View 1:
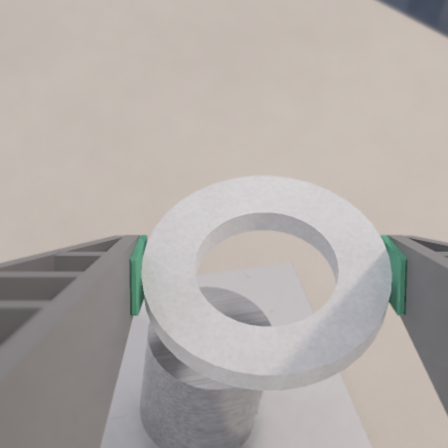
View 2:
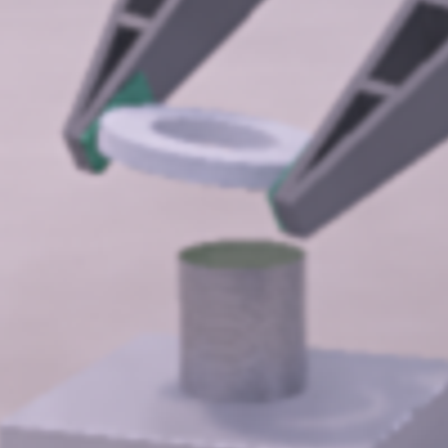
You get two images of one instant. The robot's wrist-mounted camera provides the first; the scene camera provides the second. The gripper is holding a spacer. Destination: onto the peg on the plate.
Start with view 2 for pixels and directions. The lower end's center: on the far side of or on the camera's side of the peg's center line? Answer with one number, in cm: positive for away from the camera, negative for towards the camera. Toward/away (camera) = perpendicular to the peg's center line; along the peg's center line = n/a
0.5

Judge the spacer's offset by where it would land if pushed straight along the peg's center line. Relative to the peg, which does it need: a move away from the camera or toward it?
toward

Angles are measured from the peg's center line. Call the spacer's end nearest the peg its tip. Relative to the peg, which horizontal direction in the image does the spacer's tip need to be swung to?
Right

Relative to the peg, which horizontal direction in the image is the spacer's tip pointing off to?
Left
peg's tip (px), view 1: (211, 335)
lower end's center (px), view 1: (265, 284)
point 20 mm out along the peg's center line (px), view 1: (227, 254)
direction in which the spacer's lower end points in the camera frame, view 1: [0.00, 0.67, 0.75]
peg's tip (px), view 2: (241, 254)
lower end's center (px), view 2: (211, 160)
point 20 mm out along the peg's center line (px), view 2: (240, 133)
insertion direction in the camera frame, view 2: [0.01, 1.00, 0.09]
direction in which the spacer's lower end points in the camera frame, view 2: [-0.13, 0.99, 0.11]
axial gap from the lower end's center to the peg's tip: 1.5 cm
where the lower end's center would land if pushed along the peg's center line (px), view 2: (212, 248)
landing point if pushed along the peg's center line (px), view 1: (251, 341)

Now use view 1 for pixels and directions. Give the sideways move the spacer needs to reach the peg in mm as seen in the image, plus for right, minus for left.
-7 mm
